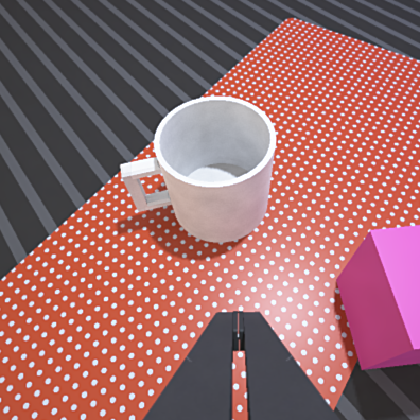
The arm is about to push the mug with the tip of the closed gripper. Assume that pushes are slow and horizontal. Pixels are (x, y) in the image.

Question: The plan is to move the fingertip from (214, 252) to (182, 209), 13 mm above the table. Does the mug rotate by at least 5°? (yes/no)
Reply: yes

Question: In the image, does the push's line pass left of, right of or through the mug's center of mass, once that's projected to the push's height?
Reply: Left of it

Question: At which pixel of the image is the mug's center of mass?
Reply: (211, 179)

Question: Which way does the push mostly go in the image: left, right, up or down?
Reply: up
